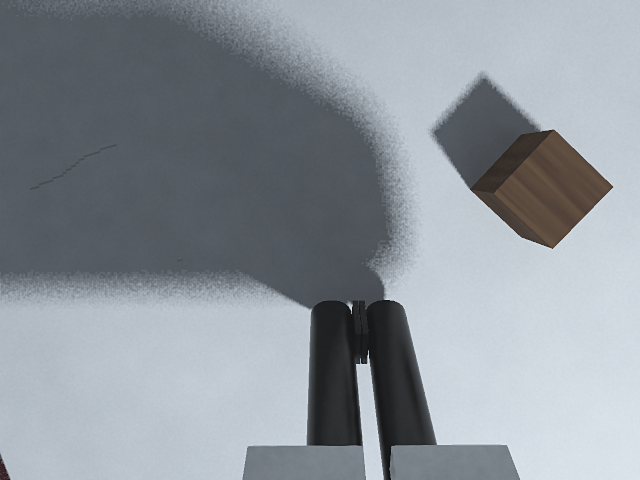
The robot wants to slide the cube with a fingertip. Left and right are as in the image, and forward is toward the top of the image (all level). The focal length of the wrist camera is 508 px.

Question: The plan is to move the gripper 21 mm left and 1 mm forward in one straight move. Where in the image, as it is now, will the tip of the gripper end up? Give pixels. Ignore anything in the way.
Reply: [288, 310]

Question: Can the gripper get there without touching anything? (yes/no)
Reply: yes
